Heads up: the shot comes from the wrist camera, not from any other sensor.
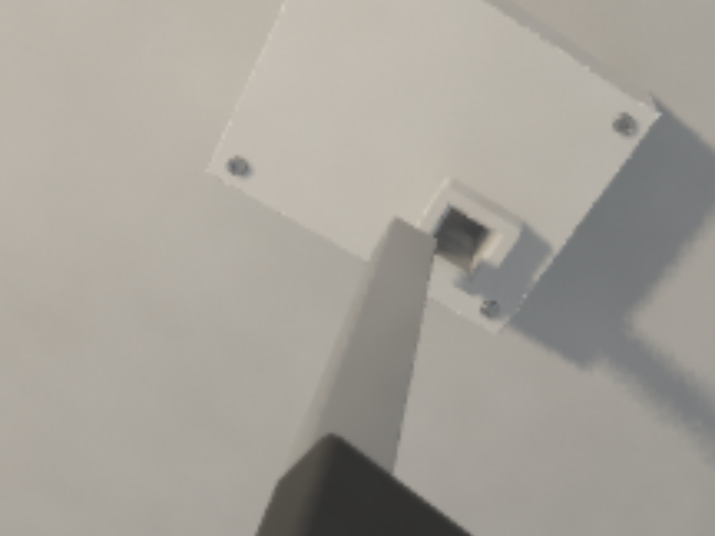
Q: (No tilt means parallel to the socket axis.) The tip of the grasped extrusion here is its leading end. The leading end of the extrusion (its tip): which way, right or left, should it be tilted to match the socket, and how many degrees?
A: Right, 2°

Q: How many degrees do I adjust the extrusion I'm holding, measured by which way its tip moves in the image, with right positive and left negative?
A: 2°

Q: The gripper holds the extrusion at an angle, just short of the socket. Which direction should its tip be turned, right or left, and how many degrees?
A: Right, 2 degrees

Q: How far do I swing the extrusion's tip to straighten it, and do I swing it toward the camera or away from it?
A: 5°, toward the camera

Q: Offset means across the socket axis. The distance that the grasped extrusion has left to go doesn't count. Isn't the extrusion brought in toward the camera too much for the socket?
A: Yes

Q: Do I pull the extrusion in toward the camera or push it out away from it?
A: Push it out away from the camera, 1.3 mm.

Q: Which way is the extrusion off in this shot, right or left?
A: It's off to the left.

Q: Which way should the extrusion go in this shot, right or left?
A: It should go right.

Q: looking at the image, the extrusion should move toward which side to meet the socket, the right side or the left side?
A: the right side
